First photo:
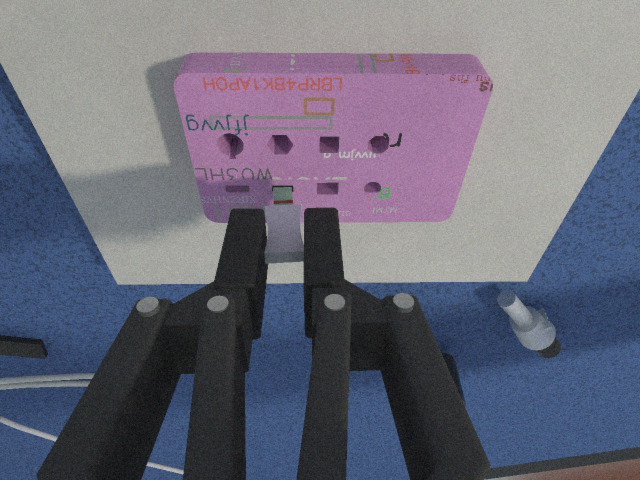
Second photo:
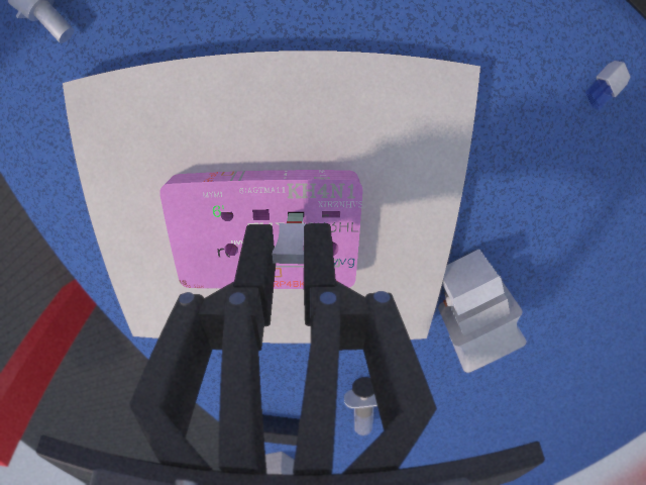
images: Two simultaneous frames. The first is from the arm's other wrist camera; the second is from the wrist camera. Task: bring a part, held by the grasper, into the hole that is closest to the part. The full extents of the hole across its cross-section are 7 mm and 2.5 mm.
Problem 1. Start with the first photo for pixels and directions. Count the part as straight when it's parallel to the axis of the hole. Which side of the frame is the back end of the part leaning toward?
Right
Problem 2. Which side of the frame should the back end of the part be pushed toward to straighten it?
Left
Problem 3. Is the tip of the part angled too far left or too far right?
Too far left
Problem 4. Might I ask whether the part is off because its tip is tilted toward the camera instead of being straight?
No
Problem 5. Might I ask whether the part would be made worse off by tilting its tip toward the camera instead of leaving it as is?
No
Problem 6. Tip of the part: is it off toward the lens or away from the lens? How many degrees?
Away from the lens, 3°
